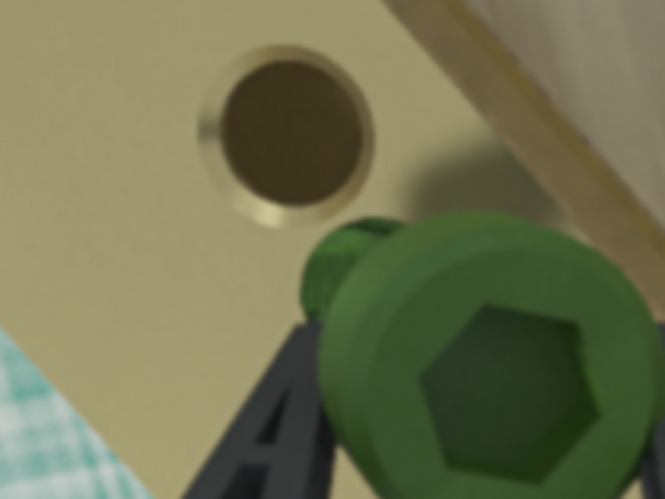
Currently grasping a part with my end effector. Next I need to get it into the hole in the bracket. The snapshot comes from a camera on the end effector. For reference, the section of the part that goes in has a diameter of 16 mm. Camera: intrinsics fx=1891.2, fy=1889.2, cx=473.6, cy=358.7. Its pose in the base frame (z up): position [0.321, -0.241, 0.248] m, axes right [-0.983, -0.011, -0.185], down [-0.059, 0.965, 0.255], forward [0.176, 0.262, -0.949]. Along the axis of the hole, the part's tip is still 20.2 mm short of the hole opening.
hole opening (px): (285, 137)
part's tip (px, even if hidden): (371, 289)
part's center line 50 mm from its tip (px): (472, 365)
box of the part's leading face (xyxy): [303, 221, 438, 357]
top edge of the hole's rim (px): (283, 61)
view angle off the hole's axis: 18°
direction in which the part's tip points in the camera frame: [-0.21, -0.16, 0.96]
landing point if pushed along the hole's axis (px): (412, 251)
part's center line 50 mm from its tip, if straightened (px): (223, 427)
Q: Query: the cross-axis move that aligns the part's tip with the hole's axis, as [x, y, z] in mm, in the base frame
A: [15.0, -12.7, 0.0]
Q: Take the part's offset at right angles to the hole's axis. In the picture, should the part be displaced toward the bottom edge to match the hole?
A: No
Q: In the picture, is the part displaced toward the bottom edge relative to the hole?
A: Yes
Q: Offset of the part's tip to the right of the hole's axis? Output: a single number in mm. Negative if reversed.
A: 15
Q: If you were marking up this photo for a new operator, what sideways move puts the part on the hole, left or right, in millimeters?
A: Left, 15 mm
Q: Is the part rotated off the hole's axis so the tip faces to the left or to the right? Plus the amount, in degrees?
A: left, 23°
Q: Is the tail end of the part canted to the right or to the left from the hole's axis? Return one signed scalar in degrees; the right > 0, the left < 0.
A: 23
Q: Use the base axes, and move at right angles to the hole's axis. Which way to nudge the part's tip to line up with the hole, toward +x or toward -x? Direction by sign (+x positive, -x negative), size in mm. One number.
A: 15
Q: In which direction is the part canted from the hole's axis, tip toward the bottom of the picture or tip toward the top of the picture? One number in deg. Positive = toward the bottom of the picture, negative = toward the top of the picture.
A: 6
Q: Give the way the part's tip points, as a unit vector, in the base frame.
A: [0.39, 0.10, -0.92]
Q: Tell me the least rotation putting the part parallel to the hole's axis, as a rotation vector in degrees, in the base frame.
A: [-6, 23, 0]
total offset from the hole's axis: 20 mm
